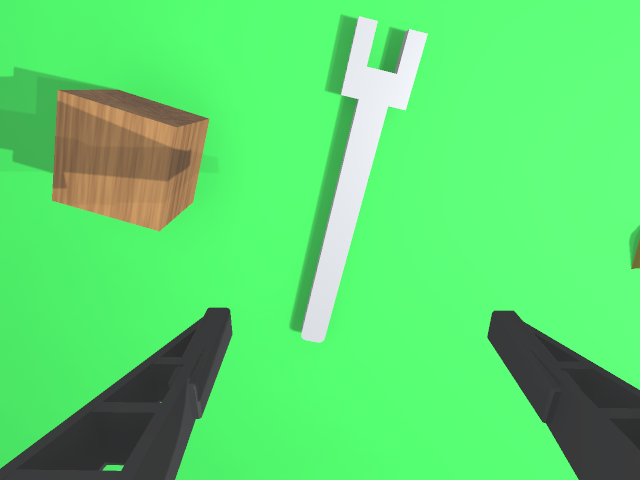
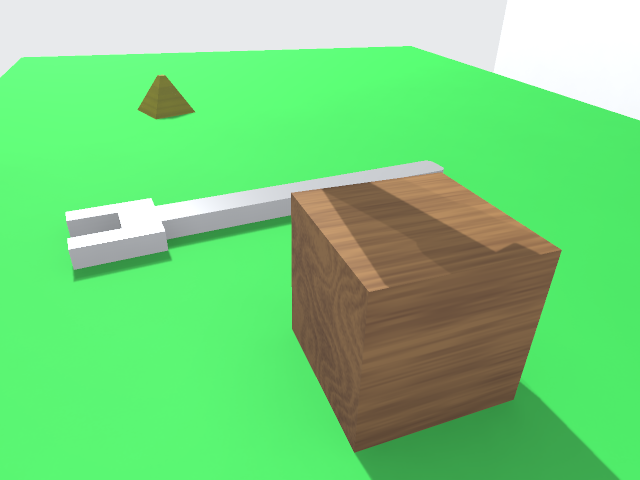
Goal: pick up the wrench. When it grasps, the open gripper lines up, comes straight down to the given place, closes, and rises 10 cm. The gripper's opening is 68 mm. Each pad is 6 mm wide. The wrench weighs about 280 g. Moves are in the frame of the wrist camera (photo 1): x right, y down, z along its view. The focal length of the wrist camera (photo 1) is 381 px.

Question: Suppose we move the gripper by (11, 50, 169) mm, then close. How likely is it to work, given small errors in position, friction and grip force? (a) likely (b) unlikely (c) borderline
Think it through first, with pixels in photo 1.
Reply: Open fingertips: (302, 341) and (398, 342)
Their height above the table: 6 mm
Way in: clear.
The fingers overlap it by 4 mm from their tips.
They only catch its edge, so the first finger pushes it aside.
Answer: b
